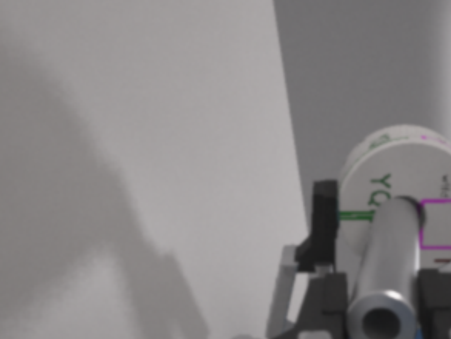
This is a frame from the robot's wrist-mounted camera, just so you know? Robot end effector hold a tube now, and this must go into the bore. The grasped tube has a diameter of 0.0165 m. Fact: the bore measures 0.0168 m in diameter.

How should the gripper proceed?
Swing the tube's rear end 6 degrees right and 5 degrees away from the camera, pivoting on its tip. Move the tube 2.6 mm right and 1.2 mm away from the camera. Then guide it straight in.
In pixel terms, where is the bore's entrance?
(402,218)
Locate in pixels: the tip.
(395,219)
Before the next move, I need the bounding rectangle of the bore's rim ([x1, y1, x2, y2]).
[380, 197, 425, 239]
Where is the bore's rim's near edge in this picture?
(397,198)
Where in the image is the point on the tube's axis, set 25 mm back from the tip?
(393,239)
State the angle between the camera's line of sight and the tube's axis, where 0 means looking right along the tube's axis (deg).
16
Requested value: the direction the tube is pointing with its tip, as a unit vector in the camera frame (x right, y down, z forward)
[0.18, -0.30, 0.94]
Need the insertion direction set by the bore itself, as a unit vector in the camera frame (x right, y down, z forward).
[0.06, -0.36, 0.93]
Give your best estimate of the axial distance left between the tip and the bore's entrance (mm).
2.2
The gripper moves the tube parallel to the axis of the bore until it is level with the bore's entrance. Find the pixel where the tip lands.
(395,217)
